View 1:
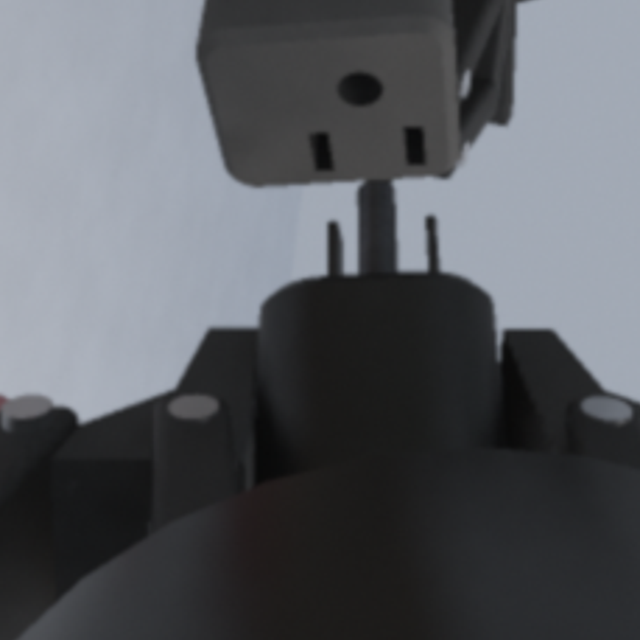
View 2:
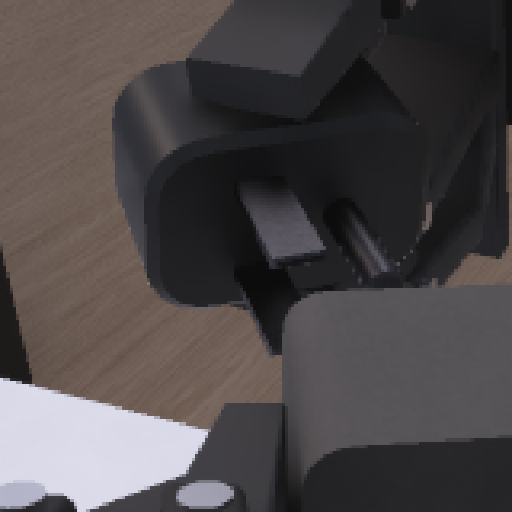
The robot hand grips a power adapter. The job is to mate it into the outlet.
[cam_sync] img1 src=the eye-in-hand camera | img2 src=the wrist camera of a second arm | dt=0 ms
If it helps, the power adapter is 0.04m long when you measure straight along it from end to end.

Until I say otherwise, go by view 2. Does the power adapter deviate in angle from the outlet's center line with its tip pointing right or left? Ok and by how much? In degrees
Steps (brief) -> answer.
Tip at (340,298)
30 mm back along its center line: (265,165)
If it were straight, that would be at (314,161)
The difference has a component of 48.1 px left
At about 7.38 px/mm, that's 48.1 / 7.38 = 6.5 mm
Its back end leans asin(6.5 / 30) = 13° that way, so its tip points right
=> Right, 13°

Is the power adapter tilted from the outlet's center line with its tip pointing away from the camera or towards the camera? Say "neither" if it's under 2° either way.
Away

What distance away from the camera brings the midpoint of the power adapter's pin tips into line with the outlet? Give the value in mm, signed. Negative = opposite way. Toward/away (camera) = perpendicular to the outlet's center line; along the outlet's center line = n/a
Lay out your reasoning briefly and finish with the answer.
View 2: tip at (340,298), outlet at (398,369)
View 1: tip at (380,209), outlet at (364,122)
Let g be the gap along the axis, d the offset away from view 2's camera, and s the offset to the right in view 2
s ≈ -4.6 mm
In view 2 it looks 9.4 mm out along the axis: 0.68 g - 0.73 d - 0.02 s = 9.4
In view 1 it looks 2.0 mm across the axis (right is positive): -0.99 d + 0.12 s = 2.0
Solving: g = 10.9 mm, d = -2.6 mm
=> 2.6
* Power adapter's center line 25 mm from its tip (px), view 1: (385,403)
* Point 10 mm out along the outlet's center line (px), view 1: (364,177)
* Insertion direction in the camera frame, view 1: [0.02, -0.68, 0.74]
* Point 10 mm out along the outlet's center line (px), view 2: (384,311)
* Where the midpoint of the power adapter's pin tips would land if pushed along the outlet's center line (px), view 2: (353,361)
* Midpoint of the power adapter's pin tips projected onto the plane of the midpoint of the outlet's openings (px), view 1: (379,148)

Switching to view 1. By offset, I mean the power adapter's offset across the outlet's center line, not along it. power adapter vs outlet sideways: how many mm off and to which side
2.0 mm, right

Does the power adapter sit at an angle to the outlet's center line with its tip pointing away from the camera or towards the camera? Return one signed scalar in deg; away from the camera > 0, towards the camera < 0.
-13

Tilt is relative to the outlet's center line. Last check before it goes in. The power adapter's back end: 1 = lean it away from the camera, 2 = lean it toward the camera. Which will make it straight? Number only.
2
